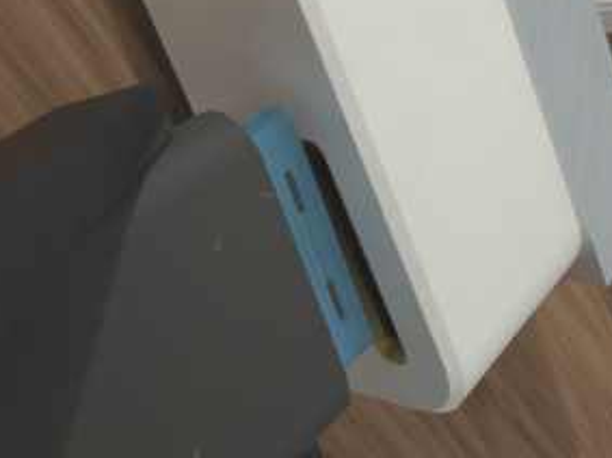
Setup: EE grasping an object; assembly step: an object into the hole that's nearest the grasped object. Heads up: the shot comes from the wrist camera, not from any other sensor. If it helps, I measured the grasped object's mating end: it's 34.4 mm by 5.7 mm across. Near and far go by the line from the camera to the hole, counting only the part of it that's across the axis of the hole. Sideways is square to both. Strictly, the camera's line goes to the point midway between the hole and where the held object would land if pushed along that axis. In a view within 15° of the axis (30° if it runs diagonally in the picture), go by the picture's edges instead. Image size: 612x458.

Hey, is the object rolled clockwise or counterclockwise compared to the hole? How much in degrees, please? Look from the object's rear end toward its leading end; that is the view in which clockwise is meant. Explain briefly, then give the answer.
Across its leading end, its midline runs from (273, 106) to (362, 343)
Matched to the hole, that would run from (273, 106) to (362, 343)
So it's rolled about 0°
Answer: 0°

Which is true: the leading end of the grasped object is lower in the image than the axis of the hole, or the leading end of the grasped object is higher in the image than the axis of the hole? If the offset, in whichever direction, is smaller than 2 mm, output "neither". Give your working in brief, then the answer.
Leading end at (319, 228), hole at (350, 255)
Gap along the axis ≈ 2.4 mm
Pushed straight in, it lands at (333, 217)
Its miss has a component of 40.7 px up in the image
Scale that way ≈ 7.85 px/mm
Offset = 40.7 / 7.85 = 5.2 mm
Answer: higher

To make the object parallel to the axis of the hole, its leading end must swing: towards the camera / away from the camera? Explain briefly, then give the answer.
If it were straight, the object would be seen about 62° from end-on
It's seen about 59° from end-on
Its rear end leans 62 - 59 = 3° towards the camera, so its leading end points away from the camera
Answer: towards

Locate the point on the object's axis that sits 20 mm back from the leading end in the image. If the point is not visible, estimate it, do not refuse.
(186, 337)

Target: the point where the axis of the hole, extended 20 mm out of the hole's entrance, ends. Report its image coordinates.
(226, 370)

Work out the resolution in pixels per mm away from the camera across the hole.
4.0

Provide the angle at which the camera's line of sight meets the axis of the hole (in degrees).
61

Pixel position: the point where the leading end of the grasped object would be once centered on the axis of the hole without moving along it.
(337, 268)

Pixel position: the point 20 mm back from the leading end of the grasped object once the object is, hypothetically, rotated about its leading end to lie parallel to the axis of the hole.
(186, 342)
